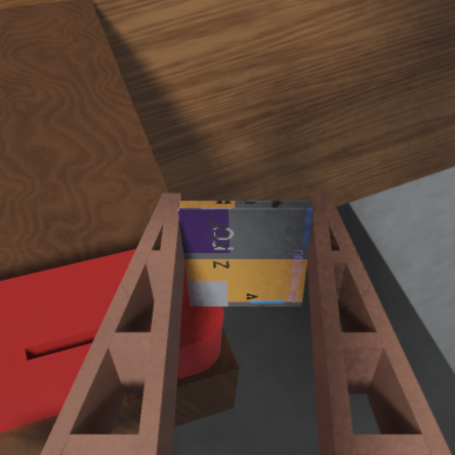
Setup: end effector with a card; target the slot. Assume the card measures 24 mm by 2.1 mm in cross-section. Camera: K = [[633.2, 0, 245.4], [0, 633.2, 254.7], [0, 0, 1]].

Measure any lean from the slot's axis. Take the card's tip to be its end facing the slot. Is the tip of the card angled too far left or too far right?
Too far right

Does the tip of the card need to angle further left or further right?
Further left

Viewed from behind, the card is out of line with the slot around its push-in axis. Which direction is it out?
Clockwise

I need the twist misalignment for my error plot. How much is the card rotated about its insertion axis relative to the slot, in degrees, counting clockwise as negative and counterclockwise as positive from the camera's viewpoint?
-20.5°

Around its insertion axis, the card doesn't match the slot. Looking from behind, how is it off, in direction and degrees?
Clockwise by 20.5°

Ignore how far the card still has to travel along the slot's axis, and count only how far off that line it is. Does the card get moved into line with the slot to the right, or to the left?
left

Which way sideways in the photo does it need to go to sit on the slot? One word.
left

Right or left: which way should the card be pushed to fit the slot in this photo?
It should be pushed to the left.

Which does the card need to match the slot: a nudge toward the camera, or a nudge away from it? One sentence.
It needs a nudge toward the camera.

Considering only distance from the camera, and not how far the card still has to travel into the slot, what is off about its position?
It is too far from the camera
